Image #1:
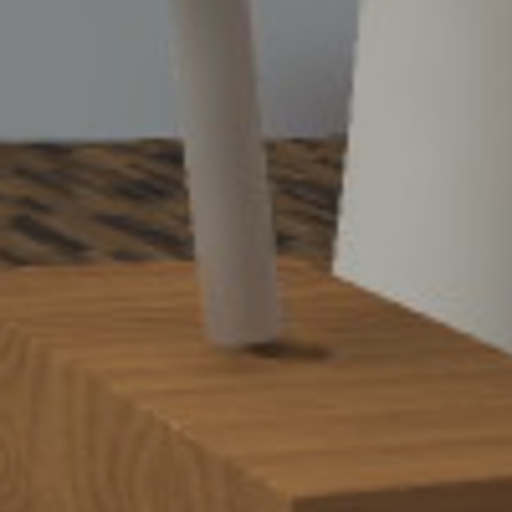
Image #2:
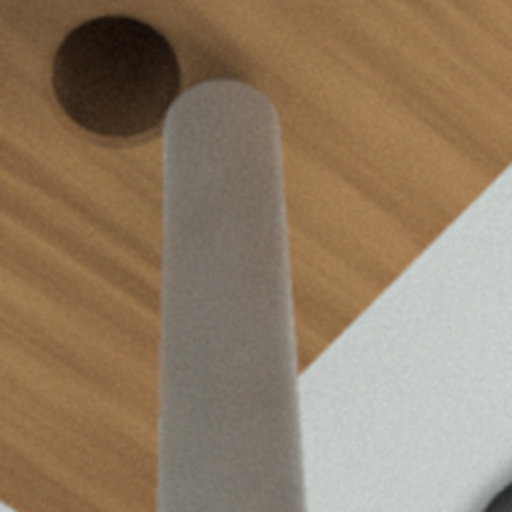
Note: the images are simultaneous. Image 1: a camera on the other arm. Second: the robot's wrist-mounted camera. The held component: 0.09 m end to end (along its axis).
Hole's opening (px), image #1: [283, 347]
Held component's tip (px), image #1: [244, 339]
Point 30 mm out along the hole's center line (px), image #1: [312, 149]
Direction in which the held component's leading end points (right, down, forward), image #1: [0.15, 0.93, 0.33]
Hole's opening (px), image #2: [115, 81]
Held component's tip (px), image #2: [221, 122]
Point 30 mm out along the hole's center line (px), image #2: [98, 217]
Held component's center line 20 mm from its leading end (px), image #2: [225, 259]
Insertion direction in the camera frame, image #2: [0.00, -0.51, 0.86]
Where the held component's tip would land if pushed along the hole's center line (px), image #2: [221, 110]
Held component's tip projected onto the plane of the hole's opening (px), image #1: [241, 358]
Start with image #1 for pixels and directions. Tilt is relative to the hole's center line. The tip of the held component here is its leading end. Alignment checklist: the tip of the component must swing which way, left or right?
left
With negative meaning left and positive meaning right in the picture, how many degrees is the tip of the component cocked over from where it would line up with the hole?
14°
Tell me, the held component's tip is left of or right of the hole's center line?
Left
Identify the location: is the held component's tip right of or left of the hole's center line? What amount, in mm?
6 mm left
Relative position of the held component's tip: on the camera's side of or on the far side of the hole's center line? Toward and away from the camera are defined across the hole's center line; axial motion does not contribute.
Camera's side
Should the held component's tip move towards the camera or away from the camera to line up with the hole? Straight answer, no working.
Away
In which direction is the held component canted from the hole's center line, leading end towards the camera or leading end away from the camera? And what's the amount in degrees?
4° towards
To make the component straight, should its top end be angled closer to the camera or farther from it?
It should be angled closer to the camera.
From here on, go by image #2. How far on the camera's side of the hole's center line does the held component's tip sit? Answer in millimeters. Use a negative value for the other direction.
-3
